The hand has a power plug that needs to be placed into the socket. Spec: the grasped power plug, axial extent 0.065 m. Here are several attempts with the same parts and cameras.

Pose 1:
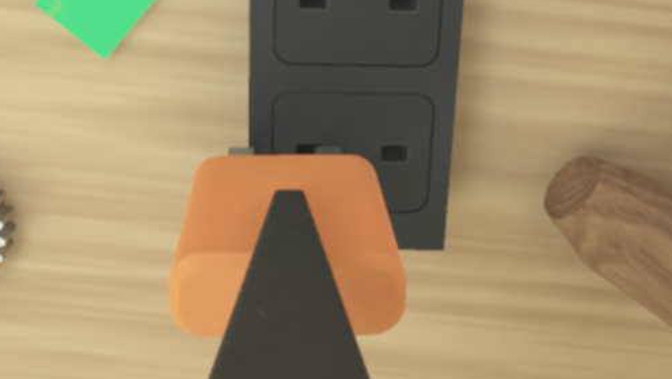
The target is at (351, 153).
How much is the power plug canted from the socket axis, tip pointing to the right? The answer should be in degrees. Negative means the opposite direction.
-0.5
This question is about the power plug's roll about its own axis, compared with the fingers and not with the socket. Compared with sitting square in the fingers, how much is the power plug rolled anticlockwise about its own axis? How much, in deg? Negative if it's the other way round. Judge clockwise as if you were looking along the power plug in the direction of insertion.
0.0
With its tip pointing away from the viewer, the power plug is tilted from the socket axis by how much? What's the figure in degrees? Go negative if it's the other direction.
0.1
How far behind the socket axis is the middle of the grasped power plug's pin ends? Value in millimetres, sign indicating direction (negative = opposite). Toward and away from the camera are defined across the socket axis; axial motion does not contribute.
-2

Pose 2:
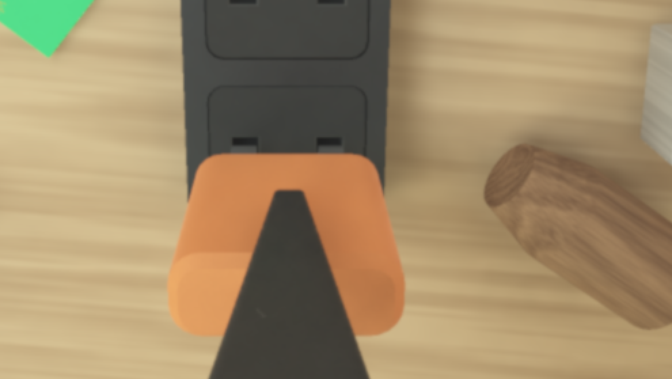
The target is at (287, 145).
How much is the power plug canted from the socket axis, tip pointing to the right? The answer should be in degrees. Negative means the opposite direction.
0.0
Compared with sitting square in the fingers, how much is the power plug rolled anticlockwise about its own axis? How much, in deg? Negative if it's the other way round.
0.0
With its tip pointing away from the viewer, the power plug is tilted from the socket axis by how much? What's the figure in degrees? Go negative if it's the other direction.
0.0
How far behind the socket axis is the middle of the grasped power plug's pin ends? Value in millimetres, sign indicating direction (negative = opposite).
0

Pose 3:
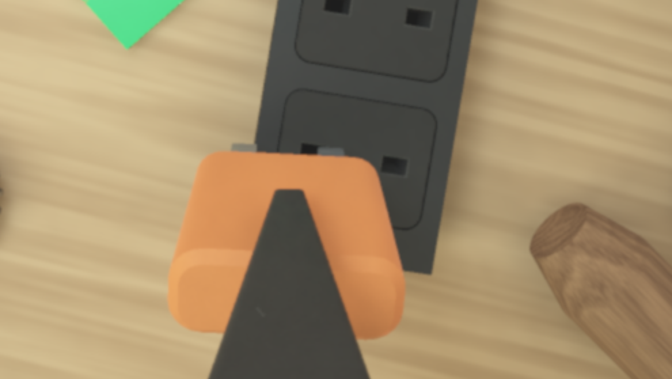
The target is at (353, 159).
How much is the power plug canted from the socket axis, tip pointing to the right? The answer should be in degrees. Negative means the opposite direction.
2.1
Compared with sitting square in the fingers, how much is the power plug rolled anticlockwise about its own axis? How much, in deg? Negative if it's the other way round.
-3.0
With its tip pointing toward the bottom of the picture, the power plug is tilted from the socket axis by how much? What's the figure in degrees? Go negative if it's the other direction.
-13.5
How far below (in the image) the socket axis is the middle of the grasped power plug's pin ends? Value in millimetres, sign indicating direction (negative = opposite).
-3

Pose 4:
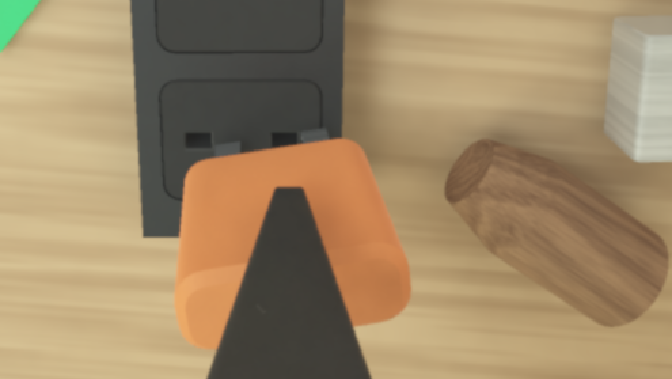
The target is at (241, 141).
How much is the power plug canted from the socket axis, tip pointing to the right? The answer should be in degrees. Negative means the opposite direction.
-4.6
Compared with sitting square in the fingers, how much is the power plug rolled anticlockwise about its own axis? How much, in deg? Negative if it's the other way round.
7.7
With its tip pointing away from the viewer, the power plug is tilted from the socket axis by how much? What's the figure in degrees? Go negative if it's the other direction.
-2.5
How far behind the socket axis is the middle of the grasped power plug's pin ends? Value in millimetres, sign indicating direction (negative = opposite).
-1

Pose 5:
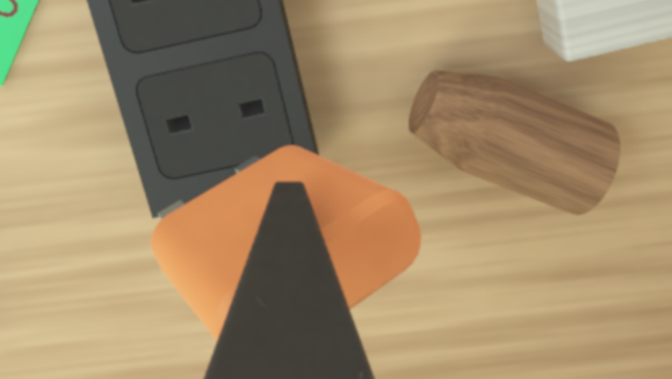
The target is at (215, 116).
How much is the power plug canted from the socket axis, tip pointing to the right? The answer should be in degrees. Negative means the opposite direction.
-21.3
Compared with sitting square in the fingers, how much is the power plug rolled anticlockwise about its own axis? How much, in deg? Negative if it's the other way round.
20.1
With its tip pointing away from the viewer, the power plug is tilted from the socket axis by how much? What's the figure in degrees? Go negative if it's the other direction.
16.4
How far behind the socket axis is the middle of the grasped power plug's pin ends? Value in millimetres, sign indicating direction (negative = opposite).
7

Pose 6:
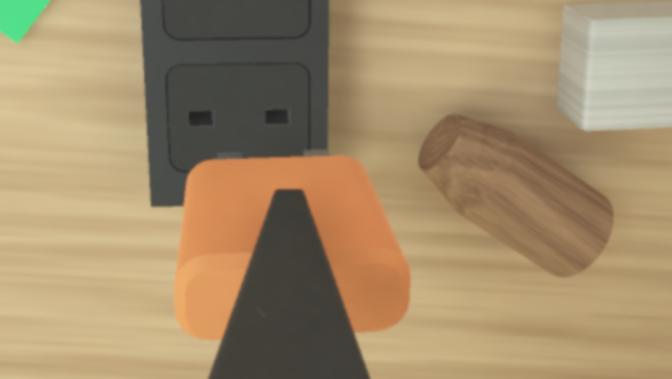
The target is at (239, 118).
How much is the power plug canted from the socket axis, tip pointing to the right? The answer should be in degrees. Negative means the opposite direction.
-1.6
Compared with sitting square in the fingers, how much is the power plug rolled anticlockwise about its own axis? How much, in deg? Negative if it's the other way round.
0.0
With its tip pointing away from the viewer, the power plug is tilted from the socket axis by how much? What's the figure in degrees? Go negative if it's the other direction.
1.1
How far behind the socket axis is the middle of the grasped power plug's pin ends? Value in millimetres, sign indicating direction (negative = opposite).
1

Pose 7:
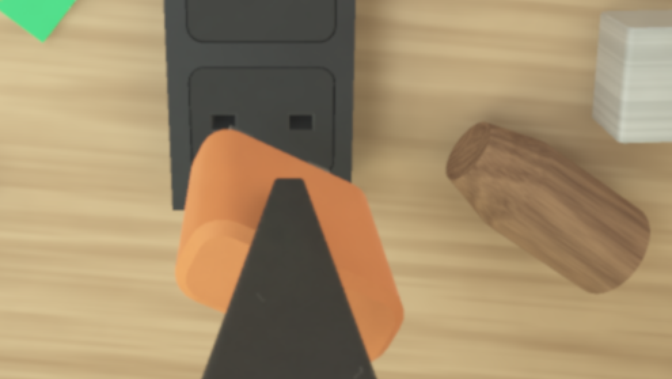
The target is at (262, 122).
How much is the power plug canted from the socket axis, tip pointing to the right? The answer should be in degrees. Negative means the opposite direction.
-3.1
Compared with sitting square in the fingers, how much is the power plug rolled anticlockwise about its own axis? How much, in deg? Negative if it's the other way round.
-27.3
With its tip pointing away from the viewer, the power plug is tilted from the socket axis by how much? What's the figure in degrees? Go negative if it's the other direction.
0.7

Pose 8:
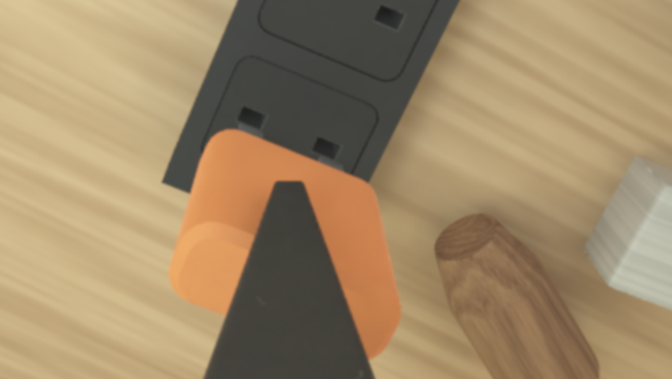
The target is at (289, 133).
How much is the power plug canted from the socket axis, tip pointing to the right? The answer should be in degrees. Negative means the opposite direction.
0.0
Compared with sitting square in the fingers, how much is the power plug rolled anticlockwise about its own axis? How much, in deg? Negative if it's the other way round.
-23.4
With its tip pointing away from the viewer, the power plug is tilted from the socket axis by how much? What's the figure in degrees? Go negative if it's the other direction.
-0.1
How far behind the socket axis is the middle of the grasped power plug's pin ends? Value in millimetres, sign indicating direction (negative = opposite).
0
